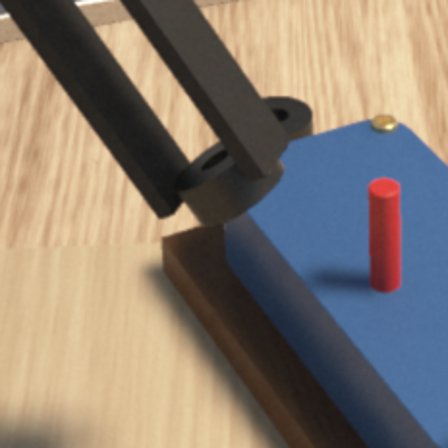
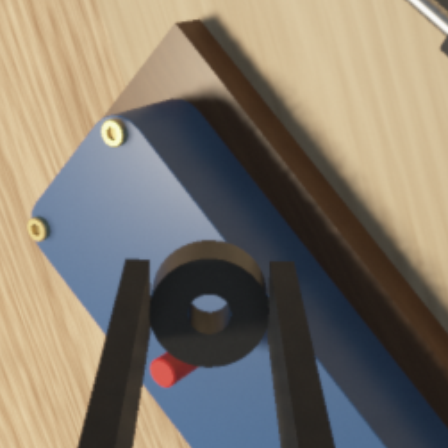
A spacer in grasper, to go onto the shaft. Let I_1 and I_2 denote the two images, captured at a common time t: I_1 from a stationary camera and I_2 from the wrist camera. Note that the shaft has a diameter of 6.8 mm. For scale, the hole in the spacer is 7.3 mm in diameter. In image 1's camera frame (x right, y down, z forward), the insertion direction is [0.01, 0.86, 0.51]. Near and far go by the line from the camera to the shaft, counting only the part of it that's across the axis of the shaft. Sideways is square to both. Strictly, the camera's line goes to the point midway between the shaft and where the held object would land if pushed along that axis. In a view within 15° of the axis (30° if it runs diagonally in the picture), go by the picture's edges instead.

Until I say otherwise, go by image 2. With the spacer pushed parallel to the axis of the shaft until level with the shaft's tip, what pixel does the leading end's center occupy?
[244, 272]
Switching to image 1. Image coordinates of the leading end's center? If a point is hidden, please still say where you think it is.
[242, 195]
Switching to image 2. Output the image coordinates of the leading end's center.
[209, 293]
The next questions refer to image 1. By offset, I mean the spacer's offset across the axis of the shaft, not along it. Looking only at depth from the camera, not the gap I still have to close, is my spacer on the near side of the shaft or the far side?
It's on the near side.
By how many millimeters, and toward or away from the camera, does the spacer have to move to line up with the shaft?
18.4 mm away from the camera.
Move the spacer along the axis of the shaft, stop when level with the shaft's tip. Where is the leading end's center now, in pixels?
[245, 243]
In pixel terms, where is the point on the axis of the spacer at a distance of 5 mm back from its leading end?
[228, 176]
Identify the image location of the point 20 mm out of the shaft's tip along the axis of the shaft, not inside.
[383, 107]
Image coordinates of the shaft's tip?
[384, 186]
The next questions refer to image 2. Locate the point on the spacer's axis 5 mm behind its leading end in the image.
[209, 304]
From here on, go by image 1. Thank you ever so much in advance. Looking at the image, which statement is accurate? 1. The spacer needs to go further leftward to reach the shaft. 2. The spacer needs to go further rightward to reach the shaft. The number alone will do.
2
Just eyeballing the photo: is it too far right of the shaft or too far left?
It's too far left.
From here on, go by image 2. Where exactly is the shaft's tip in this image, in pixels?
[161, 373]
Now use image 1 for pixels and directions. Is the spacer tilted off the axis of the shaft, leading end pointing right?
Yes
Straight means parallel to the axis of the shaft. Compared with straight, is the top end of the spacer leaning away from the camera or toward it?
Away
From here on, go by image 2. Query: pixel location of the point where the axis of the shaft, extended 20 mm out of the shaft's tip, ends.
[100, 414]
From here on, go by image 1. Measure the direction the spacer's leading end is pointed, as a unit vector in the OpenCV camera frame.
[0.53, 0.80, 0.27]
